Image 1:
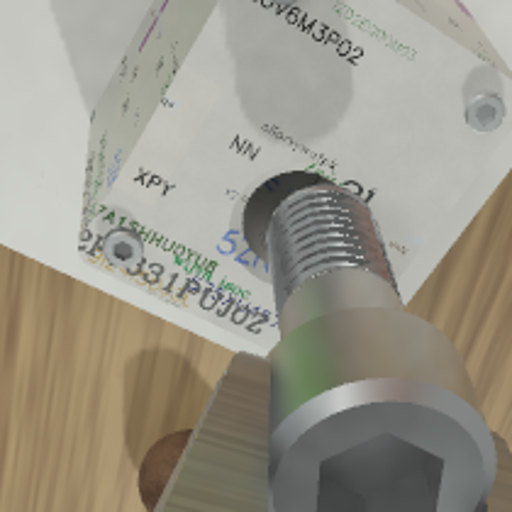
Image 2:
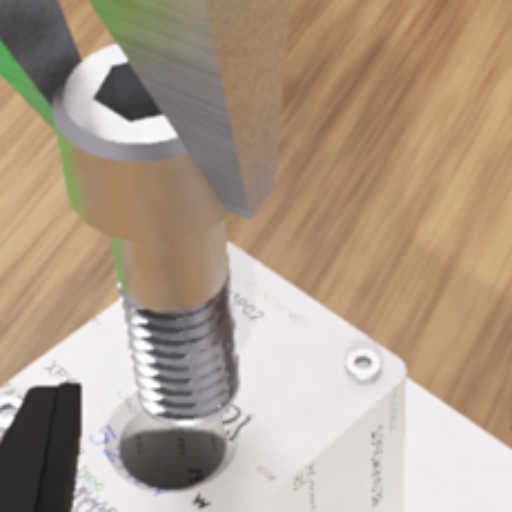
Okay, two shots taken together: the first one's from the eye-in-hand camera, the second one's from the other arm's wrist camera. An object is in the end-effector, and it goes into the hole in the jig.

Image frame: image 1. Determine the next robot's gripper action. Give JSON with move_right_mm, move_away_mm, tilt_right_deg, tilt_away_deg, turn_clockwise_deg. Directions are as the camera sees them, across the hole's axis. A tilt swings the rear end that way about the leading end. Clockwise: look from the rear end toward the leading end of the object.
{"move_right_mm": -3.1, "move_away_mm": 2.5, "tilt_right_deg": 1, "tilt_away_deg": 1, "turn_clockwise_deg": 0}

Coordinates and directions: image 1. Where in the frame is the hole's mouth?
(298,228)

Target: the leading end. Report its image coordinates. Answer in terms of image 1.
(322,234)

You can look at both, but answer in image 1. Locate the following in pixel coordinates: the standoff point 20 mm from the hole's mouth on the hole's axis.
(315,299)

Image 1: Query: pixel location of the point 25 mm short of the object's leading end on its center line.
(343,327)

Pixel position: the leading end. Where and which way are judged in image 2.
(188,387)

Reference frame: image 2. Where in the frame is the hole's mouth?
(171,435)

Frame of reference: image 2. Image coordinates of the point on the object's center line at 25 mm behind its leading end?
(172,265)

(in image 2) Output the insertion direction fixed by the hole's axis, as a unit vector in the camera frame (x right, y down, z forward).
[0.08, 0.80, 0.59]

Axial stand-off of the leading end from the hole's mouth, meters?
0.0078 m

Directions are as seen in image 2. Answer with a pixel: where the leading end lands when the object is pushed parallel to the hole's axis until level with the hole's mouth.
(192,421)

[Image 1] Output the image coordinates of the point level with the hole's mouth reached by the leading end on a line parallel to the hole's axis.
(315,208)
